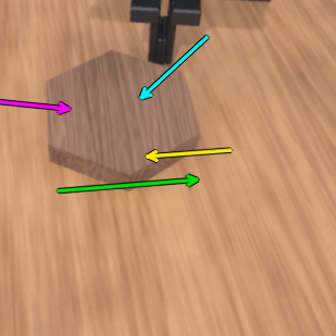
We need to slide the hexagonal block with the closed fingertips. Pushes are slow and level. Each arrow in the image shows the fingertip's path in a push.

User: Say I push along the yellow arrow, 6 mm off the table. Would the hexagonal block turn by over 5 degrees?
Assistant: Yes
